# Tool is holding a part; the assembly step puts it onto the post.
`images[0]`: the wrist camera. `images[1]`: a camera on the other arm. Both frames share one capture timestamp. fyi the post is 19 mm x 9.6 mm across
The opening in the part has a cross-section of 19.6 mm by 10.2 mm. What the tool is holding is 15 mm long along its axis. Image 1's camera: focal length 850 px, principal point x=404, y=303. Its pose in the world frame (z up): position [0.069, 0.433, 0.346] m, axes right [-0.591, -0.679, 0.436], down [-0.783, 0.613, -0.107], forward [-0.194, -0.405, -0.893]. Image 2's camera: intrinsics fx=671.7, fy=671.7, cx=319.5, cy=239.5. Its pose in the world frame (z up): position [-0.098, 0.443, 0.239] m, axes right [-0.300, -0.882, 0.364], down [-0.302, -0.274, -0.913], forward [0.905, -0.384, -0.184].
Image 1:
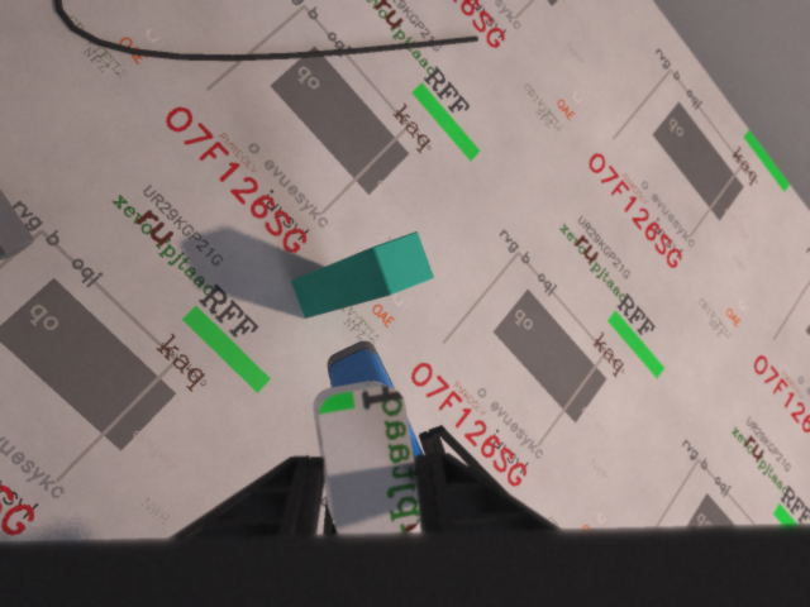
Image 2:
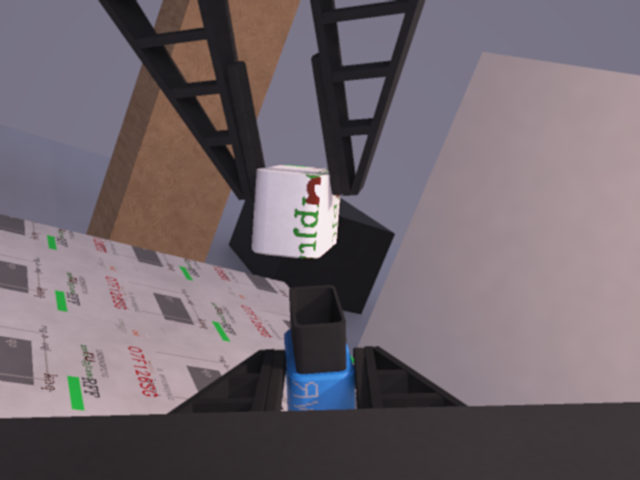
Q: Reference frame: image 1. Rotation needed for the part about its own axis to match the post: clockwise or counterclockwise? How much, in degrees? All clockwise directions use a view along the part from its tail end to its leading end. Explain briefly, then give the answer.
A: Across its leading end, its midline runs from x=320, y=457 to x=397, y=443
Matched to the post, that would run from x=324, y=469 to x=394, y=432
So it's rolled about 18° clockwise
Answer: counterclockwise, 18°

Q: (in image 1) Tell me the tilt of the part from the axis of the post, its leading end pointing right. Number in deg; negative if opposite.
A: -5

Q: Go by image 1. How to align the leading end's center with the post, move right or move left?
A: right

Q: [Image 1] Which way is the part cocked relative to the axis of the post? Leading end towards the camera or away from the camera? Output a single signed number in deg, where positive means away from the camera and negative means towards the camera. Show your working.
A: If it were straight, the part would be seen about 19° from end-on
It's seen about 10° from end-on
Its tail end leans 19 - 10 = 9° towards the camera, so its leading end points away from the camera
Answer: 9

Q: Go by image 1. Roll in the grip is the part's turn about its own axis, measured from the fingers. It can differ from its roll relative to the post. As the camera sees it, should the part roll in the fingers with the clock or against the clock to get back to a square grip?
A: with the clock

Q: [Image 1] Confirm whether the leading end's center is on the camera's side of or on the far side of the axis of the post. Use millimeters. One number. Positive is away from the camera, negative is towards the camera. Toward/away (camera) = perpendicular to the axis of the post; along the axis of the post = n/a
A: -8.0

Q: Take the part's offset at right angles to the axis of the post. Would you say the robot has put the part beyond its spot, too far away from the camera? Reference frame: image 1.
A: No

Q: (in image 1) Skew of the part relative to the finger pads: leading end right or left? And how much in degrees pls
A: left, 8°
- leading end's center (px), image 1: x=359, y=450
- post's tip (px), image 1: x=390, y=468
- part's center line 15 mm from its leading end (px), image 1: x=370, y=463
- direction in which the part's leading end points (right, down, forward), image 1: [-0.16, 0.04, 0.99]
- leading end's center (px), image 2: x=296, y=246
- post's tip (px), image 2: x=315, y=304
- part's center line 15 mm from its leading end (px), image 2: x=301, y=172
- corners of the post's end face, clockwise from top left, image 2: x=288, y=287, x=334, y=284, x=347, y=324, x=294, y=328
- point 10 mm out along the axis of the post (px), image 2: x=314, y=256
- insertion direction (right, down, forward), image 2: [0.03, 0.95, 0.33]
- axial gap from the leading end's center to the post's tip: 9.1 mm
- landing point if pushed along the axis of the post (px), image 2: x=297, y=288
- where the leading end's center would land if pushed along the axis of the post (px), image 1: x=355, y=434

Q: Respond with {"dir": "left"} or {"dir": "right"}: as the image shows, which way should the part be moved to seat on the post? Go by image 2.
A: {"dir": "right"}
